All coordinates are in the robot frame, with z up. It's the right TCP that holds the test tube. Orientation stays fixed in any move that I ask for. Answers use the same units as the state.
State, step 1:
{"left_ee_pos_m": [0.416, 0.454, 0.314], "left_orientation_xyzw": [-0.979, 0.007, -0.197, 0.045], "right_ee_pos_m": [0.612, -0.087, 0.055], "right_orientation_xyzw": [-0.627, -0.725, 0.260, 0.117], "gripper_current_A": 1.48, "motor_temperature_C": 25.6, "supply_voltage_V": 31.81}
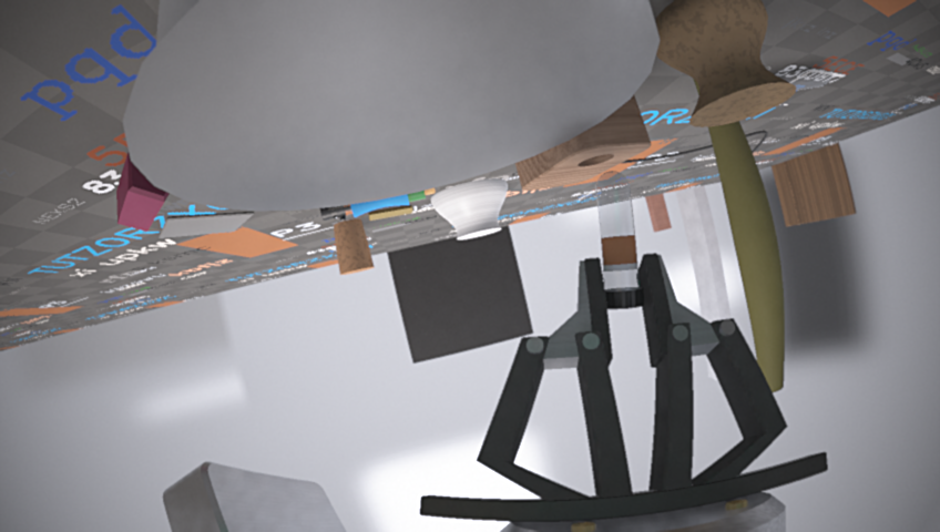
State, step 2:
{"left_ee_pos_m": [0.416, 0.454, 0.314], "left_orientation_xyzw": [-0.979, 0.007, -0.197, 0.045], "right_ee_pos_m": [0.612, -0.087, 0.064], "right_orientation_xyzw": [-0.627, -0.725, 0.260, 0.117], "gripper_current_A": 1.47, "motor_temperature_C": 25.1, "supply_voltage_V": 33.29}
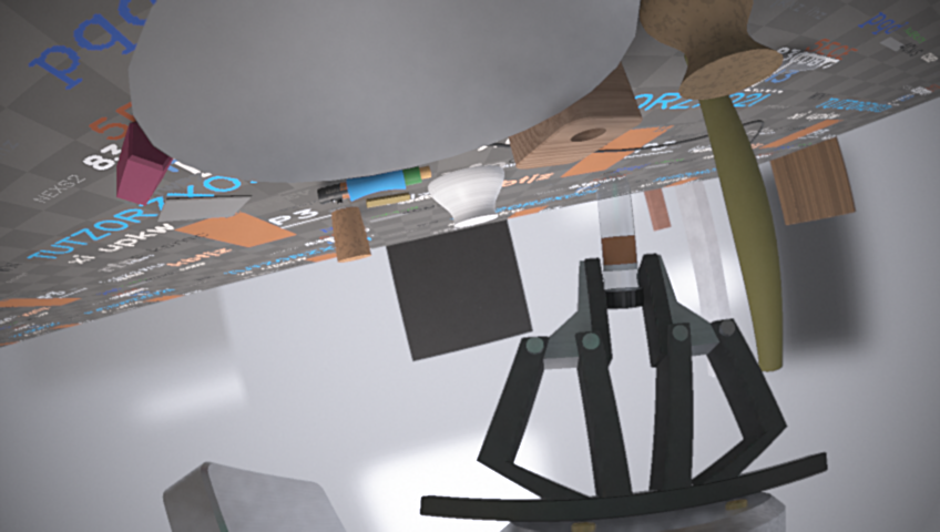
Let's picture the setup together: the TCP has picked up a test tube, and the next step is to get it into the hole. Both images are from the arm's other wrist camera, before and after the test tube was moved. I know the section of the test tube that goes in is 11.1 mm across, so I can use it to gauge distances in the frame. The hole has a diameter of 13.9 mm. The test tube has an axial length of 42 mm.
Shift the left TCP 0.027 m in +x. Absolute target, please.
[0.443, 0.454, 0.314]
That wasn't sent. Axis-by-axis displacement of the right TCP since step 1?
[0.000, 0.000, 0.009]
